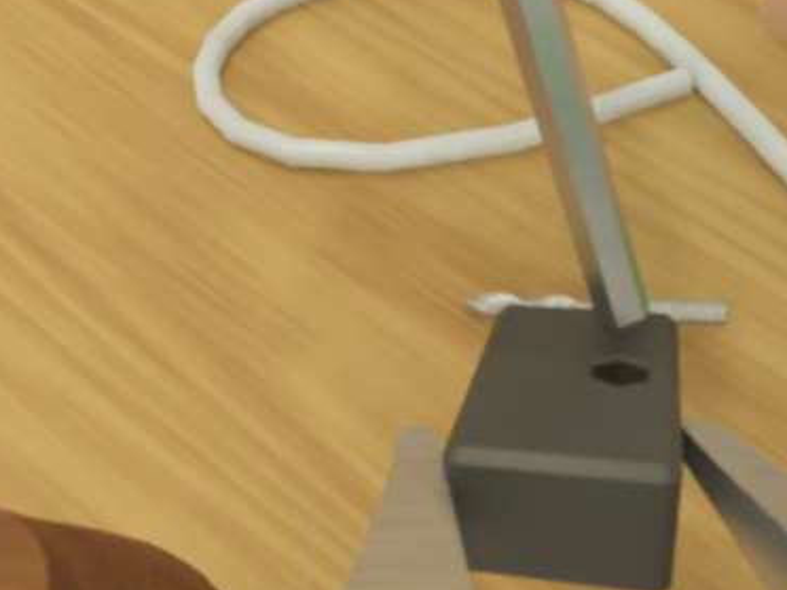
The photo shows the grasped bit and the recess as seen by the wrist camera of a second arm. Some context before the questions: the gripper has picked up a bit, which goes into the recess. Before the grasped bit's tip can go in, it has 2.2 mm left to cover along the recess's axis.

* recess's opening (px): (619, 370)
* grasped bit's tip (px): (625, 318)
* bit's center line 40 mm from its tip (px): (538, 28)
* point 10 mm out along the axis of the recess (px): (624, 297)
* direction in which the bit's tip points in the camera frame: [0.34, 0.87, 0.36]
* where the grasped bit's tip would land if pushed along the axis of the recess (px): (624, 333)

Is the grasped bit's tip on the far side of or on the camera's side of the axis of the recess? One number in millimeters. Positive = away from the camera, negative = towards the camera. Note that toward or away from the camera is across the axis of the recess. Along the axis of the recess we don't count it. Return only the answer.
+11

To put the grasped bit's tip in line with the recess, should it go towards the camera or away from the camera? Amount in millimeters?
towards, 11 mm

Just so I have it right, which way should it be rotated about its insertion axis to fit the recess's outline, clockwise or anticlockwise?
Anticlockwise

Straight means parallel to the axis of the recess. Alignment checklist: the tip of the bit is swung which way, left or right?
right

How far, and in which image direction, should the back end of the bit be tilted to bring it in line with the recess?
18° to the right
